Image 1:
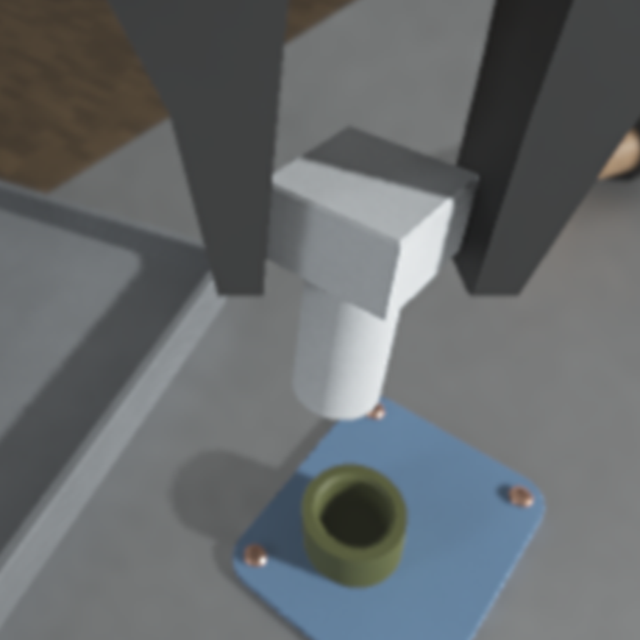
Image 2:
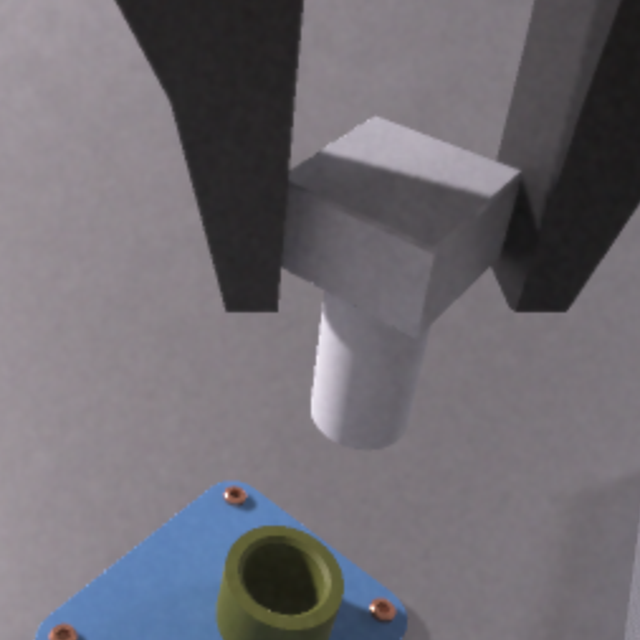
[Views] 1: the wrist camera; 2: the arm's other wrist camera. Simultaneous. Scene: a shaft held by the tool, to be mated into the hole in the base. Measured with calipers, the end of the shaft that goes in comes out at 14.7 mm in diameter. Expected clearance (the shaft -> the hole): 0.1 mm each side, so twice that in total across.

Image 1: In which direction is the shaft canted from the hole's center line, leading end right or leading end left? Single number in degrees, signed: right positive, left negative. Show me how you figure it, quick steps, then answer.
Leading end at [334, 393]
30 mm back along its center line: [357, 257]
If it were straight, that would be at [336, 270]
The difference has a component of 20.5 px right
At about 6.96 px/mm, that's 20.5 / 6.96 = 2.9 mm
Its top leans asin(2.9 / 30) = 6° that way, so its leading end points left
=> -6
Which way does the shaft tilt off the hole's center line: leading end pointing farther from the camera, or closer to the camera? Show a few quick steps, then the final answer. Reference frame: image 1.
If it were straight, the shaft would be seen about 36° from end-on
It's seen about 42° from end-on
Its top leans 42 - 36 = 6° farther from the camera, so its leading end points closer to the camera
=> Closer
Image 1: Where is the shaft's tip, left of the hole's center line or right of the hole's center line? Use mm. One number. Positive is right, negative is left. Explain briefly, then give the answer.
Leading end at [334, 393], hole at [354, 509]
Gap along the axis ≈ 39.4 mm
Pushed straight in, it lands at [331, 505]
Its miss has a component of 22.5 px left
Scale that way ≈ 4.91 px/mm
Offset = 22.5 / 4.91 = 4.6 mm
=> -4.6
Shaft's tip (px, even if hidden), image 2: [358, 420]
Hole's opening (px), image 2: [284, 574]
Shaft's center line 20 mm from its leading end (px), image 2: [375, 322]
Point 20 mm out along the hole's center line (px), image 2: [305, 498]
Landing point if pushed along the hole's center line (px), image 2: [309, 582]
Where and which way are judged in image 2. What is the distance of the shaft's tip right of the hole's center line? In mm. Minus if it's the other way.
4.6
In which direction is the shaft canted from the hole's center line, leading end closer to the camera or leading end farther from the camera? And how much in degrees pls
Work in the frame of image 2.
7 deg farther
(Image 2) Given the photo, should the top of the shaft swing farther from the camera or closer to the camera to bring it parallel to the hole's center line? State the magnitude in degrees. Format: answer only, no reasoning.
7 deg farther
